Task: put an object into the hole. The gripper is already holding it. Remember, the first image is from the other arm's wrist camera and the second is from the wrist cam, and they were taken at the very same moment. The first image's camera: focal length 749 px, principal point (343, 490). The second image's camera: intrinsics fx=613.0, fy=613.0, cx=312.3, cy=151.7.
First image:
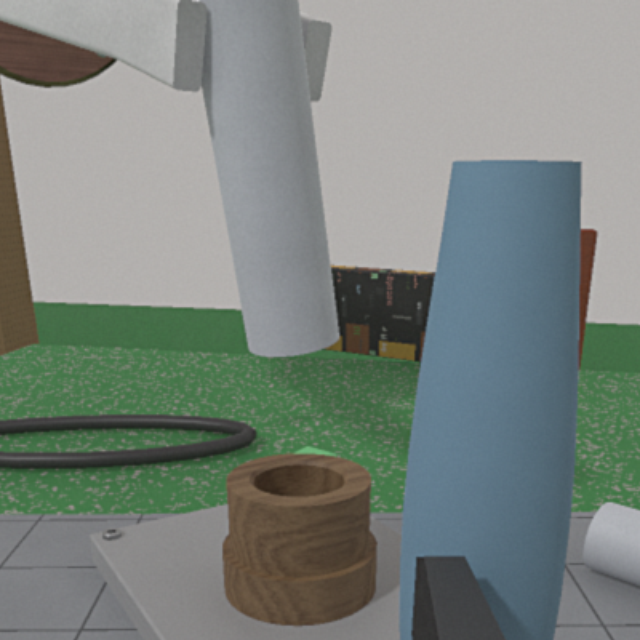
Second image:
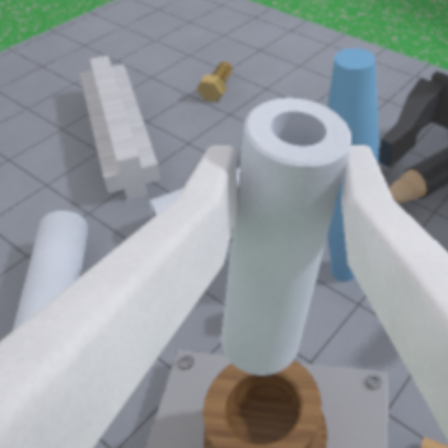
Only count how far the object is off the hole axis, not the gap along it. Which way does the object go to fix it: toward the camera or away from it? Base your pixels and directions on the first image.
Away from the camera, 1 mm.
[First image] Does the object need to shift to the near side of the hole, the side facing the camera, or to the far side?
far
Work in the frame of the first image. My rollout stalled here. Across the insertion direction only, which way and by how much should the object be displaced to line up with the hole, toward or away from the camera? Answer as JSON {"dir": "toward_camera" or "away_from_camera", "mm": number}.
{"dir": "away_from_camera", "mm": 1}
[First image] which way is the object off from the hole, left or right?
left
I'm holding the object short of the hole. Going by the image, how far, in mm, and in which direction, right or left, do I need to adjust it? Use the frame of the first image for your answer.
1 mm, right
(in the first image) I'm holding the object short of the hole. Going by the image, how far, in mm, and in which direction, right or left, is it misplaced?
1 mm, left
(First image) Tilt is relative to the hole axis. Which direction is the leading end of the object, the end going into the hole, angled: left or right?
right
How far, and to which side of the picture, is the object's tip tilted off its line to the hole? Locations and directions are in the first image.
7° to the right
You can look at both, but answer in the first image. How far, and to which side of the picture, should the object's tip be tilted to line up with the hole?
7° to the left
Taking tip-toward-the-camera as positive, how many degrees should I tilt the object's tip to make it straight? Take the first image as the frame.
5 degrees
